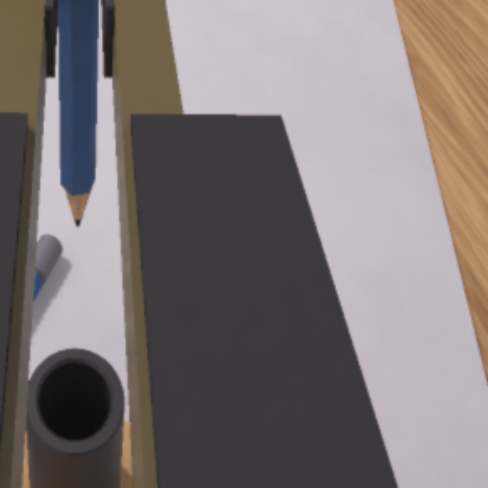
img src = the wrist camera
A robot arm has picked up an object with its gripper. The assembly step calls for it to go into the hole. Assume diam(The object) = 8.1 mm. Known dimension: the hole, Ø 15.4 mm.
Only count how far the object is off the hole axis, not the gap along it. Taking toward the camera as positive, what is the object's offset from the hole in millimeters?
-27.2 mm

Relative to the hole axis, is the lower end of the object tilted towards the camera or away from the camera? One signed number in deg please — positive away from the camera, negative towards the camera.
0

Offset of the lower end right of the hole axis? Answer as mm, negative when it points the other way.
0.6

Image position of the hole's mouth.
[74, 397]

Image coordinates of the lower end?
[77, 225]

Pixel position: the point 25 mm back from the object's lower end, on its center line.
[78, 148]

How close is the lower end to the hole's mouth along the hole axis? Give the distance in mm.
19.2 mm

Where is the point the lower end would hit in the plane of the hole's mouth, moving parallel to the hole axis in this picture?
[77, 278]

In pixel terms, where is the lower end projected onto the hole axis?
[74, 343]

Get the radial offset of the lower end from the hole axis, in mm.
27.2
